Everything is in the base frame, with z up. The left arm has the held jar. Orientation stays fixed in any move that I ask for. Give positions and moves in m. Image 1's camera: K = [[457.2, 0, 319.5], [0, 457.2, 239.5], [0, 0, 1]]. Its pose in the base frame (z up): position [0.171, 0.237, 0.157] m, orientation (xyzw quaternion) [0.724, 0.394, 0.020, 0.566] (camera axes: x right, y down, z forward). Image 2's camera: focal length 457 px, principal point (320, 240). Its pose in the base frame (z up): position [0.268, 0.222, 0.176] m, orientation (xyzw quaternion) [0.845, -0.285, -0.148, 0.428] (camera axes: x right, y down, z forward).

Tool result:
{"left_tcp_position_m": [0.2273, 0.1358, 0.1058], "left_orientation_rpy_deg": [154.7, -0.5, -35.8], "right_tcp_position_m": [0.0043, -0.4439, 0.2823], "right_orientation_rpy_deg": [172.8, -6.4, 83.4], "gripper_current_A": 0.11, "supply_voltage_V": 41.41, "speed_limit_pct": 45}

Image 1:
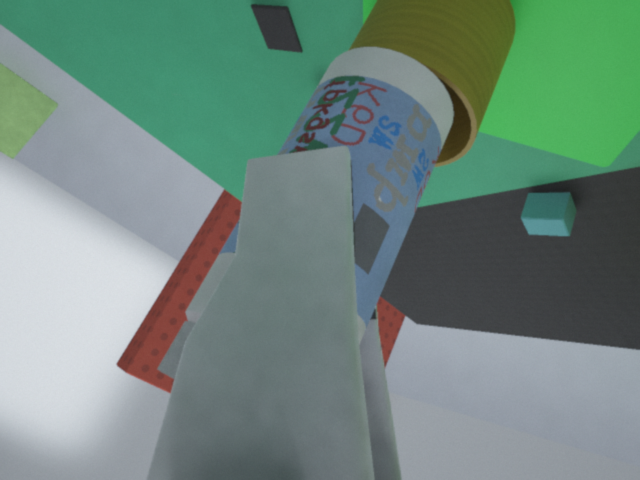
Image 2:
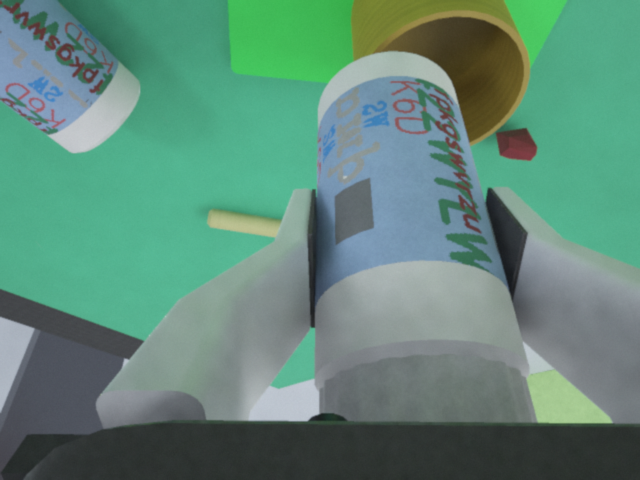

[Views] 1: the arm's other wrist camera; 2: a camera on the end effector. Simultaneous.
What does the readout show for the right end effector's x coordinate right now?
0.0043 m
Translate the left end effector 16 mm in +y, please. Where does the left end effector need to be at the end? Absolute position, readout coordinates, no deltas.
[0.2273, 0.1518, 0.1058]
